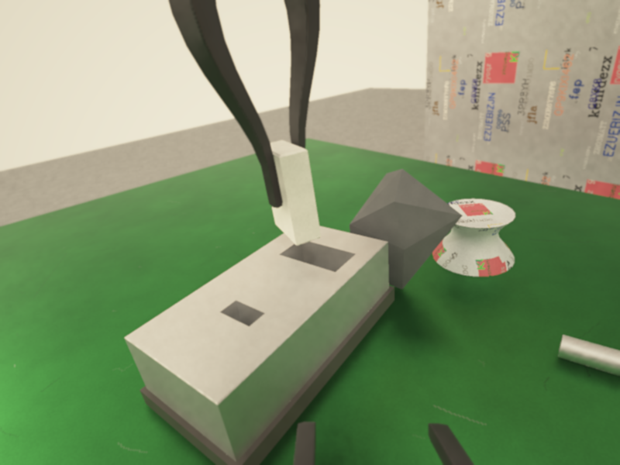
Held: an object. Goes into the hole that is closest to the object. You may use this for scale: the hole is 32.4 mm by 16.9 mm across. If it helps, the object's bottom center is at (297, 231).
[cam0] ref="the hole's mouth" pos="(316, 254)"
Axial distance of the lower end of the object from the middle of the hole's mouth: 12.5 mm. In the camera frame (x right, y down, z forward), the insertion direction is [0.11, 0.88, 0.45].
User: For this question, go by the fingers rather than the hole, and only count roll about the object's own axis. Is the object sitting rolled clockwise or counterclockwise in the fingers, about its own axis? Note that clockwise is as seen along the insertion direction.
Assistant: Clockwise

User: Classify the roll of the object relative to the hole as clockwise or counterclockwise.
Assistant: Clockwise

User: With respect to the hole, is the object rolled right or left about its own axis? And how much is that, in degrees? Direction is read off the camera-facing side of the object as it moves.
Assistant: Left, 29°

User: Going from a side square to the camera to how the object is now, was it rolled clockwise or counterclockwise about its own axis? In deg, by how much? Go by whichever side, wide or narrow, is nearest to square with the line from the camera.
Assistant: Counterclockwise, 17°

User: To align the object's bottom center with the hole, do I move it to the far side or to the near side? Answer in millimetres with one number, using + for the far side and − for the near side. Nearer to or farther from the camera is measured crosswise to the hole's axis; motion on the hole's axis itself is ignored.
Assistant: -1.0

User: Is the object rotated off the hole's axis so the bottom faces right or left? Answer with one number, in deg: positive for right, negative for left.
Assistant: 2

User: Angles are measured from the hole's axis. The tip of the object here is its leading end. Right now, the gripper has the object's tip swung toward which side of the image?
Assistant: Right

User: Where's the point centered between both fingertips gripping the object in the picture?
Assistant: (291, 198)

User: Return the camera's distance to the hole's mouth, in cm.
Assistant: 17.4 cm

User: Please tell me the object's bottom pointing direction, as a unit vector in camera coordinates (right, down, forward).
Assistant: [0.15, 0.89, 0.43]

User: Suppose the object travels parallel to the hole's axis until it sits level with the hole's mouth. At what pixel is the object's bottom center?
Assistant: (300, 255)
